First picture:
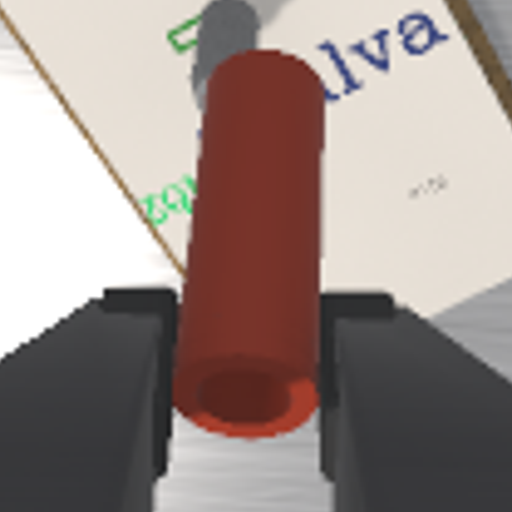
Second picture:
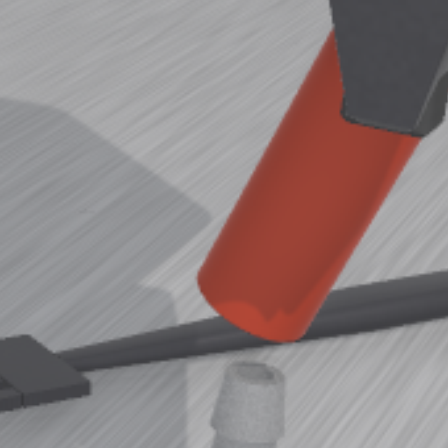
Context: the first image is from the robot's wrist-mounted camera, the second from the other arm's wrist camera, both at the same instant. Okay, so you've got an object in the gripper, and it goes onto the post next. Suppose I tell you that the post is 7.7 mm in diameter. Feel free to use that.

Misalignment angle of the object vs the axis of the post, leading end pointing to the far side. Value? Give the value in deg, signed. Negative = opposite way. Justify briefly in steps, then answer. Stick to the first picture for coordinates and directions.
If it were straight, the object would be seen about 21° from end-on
It's seen about 42° from end-on
Its rear end leans 42 - 21 = 21° to the far side, so its leading end points to the near side
Final answer: -21

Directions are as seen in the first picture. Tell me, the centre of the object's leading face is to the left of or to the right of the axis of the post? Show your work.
Leading end at x=265, y=92, post at x=223, y=98
Gap along the axis ≈ 5.2 mm
Pushed straight on, it lands at x=265, y=74
Its miss has a component of 41.2 px right
Scale that way ≈ 9.38 px/mm
Offset = 41.2 / 9.38 = 4.4 mm
Final answer: right

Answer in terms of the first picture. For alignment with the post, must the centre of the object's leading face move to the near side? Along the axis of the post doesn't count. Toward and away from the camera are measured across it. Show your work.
The first picture: leading end at x=265, y=92, post at x=223, y=98
The second picture: leading end at x=250, y=304, post at x=255, y=373
Let g be the gap along the axis, d the offset away from the first picture's camera, and s the offset to the right in the first picture
s ≈ 4.4 mm
In the first picture it looks -0.9 mm out along the axis: 0.37 g + 0.93 d - 0.04 s = -0.9
In the second picture it looks 6.6 mm out along the axis: 0.93 g - 0.1 d + 0.35 s = 6.6
Solving: g = 5.1 mm, d = -2.8 mm
Final answer: no

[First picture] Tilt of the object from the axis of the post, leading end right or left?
right

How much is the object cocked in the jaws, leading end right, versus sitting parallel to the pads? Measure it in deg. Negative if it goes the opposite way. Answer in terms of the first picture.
2
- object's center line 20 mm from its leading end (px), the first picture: x=255, y=241
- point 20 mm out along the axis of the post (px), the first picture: x=217, y=178
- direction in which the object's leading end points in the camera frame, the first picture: [0.05, -0.72, 0.69]
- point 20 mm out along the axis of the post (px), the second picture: x=285, y=174
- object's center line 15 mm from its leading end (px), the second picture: x=322, y=179
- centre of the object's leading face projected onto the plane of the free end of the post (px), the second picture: x=243, y=353
